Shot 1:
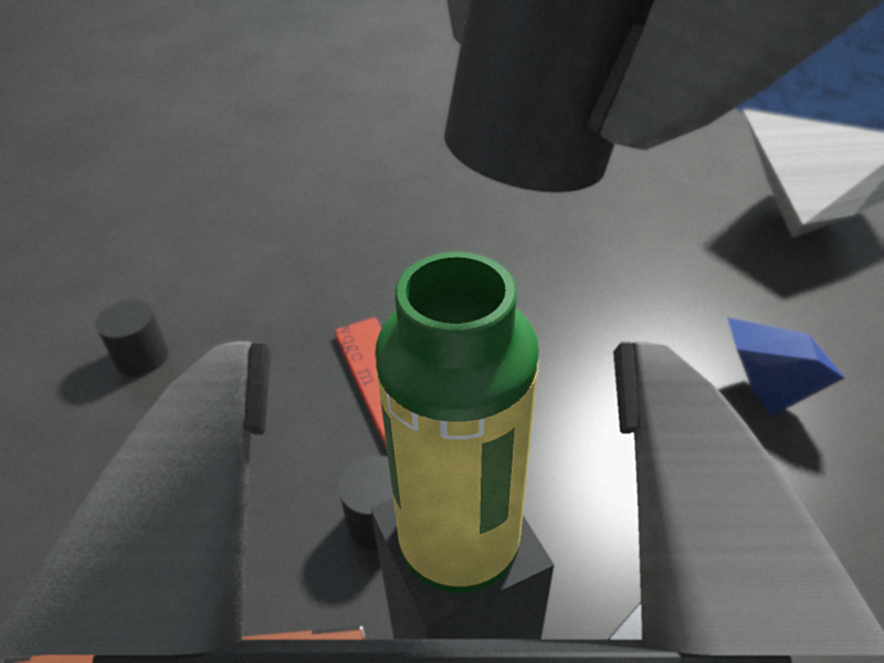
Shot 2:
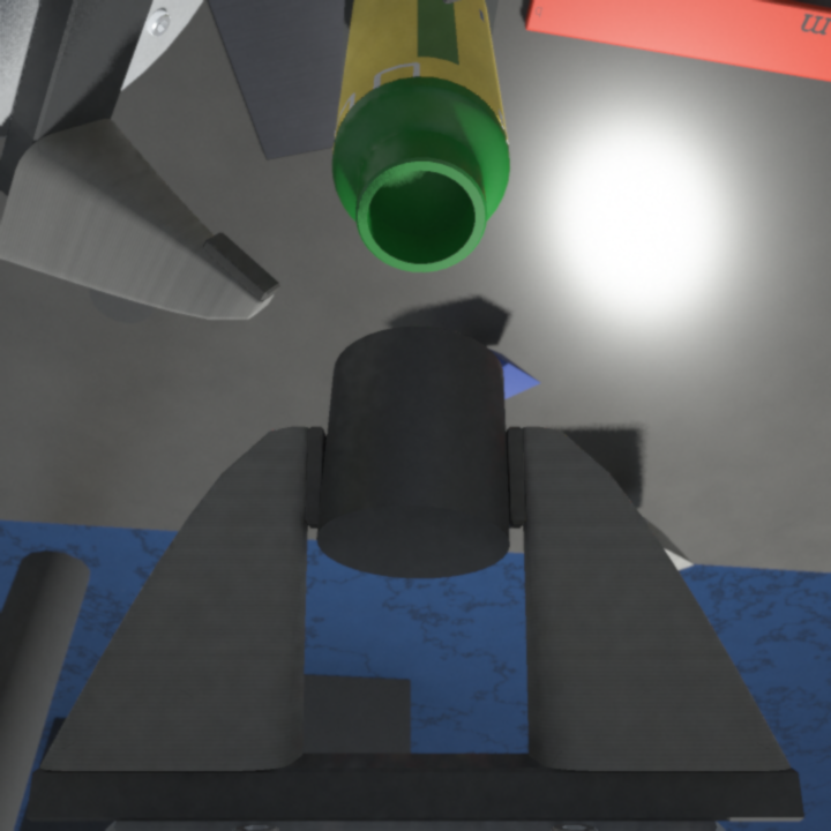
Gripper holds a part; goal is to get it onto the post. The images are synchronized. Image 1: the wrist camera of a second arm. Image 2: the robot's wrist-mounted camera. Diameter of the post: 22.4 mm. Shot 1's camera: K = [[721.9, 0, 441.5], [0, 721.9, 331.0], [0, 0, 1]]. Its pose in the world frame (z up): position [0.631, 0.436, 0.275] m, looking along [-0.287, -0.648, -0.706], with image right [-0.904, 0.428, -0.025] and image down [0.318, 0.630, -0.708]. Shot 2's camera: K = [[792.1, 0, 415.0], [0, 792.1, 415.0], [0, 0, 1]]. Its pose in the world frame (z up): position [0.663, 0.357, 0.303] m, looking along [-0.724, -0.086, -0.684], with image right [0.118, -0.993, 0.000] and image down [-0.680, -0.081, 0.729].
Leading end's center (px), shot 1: (524, 151)
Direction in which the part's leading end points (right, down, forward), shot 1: [-0.17, 0.76, 0.63]
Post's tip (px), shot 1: (455, 288)
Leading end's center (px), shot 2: (418, 377)

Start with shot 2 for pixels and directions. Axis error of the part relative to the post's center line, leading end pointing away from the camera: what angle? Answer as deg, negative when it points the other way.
-12

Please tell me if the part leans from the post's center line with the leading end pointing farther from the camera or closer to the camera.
Closer
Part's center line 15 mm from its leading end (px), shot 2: (415, 459)
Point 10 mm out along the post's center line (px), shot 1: (454, 245)

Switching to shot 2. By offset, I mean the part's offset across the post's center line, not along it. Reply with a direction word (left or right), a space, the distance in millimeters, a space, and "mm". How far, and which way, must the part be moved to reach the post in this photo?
right 0.6 mm

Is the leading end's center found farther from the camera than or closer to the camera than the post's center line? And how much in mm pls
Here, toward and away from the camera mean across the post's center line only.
13.7 mm farther

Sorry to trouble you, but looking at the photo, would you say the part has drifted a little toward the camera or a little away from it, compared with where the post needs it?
away
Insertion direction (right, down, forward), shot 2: [0.00, -0.73, 0.68]
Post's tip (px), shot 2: (421, 219)
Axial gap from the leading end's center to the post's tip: 24.0 mm
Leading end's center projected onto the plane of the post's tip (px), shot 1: (517, 263)

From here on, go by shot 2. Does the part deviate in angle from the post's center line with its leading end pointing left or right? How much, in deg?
2 degrees right

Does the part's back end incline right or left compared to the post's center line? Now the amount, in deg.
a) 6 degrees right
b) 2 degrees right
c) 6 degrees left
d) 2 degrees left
d
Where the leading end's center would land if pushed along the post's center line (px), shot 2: (418, 284)
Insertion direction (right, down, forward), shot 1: [0.02, 0.71, 0.71]
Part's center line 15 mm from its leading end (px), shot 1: (548, 61)

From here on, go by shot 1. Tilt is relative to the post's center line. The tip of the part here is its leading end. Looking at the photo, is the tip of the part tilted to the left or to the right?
To the left.
